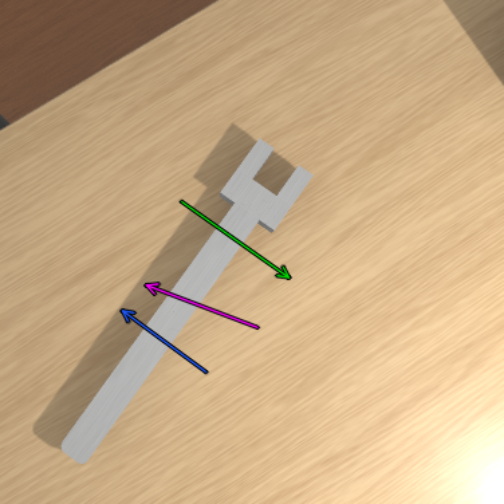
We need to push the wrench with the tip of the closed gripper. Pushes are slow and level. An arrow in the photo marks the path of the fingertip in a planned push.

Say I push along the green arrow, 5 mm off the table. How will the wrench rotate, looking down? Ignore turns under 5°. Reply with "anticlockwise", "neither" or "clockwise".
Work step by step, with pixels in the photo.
The push goes from (181, 201) to (288, 277).
In the photo, it goes mostly right.
The center of mass is at (192, 288).
The push's line passes above the center of mass.
Pushing right, above the center of mass, turns it clockwise.
Answer: clockwise
